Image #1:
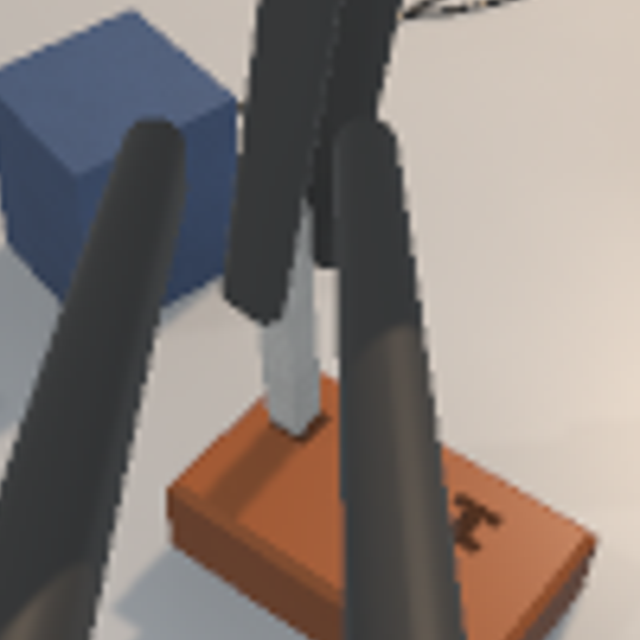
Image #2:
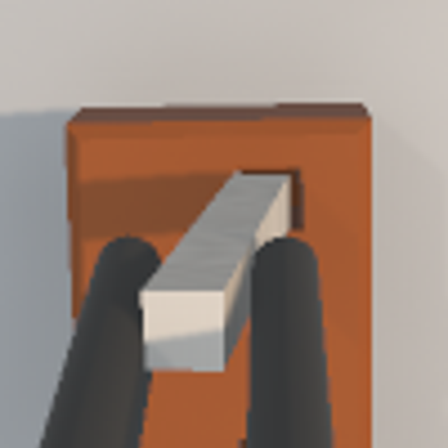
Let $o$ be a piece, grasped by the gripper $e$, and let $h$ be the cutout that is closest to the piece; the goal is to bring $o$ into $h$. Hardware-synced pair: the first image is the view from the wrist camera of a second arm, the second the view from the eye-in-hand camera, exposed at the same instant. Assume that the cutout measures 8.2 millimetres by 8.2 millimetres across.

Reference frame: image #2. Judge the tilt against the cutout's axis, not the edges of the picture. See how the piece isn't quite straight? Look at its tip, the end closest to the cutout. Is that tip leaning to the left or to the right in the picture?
Right

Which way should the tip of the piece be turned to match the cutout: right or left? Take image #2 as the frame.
Left

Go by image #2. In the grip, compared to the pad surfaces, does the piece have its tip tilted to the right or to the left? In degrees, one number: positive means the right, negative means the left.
+6
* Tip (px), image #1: (294, 413)
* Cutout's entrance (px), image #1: (300, 420)
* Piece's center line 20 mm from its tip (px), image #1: (289, 350)
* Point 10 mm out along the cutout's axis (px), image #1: (301, 387)
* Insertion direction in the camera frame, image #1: [-0.02, 0.72, 0.69]
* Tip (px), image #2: (261, 201)
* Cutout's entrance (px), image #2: (270, 200)
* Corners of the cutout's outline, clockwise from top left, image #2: (238, 170), (301, 169), (302, 230), (240, 231)
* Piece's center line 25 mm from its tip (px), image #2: (238, 239)
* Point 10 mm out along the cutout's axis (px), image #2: (270, 214)
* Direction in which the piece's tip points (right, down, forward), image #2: [0.10, -0.24, 0.97]
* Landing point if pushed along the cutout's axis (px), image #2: (261, 197)
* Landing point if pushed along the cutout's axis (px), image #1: (294, 423)

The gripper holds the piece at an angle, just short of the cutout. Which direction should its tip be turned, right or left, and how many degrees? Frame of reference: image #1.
Left, 3 degrees
